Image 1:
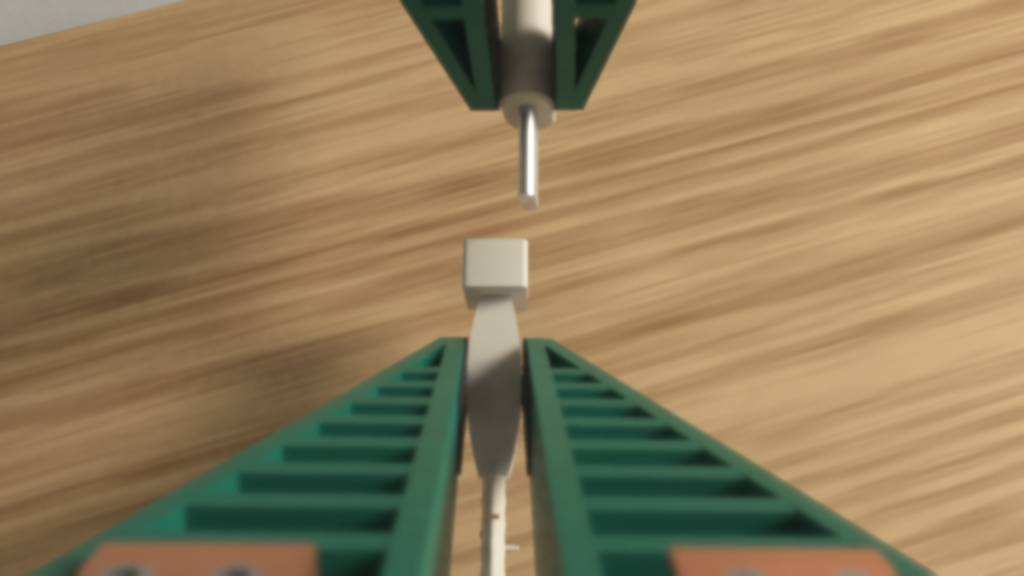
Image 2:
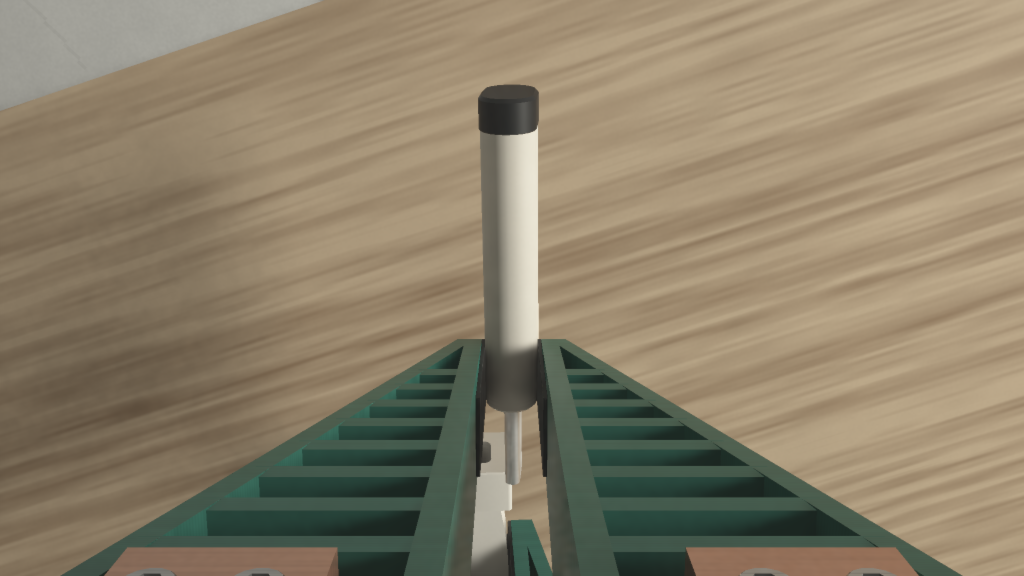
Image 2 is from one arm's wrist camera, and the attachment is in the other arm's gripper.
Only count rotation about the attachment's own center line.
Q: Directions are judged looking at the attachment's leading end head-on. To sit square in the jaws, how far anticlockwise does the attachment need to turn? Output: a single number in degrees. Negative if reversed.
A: 2

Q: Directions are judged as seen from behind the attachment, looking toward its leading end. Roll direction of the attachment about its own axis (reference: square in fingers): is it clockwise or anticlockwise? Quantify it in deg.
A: Anticlockwise, 2°
